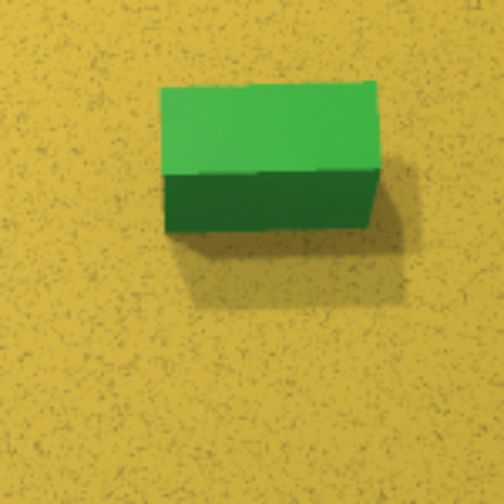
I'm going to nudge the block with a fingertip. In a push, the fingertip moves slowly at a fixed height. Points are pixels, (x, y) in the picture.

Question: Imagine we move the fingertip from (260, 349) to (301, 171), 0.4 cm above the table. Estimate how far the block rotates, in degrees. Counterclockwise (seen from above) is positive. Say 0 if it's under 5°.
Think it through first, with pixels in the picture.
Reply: In the picture, it goes mostly up.
The center of mass is at (267, 160). Projected to the push's height, it's at (265, 180).
The push's line passes right of the center of mass.
Pushing up, right of the center of mass, turns it counterclockwise.
Answer: 31
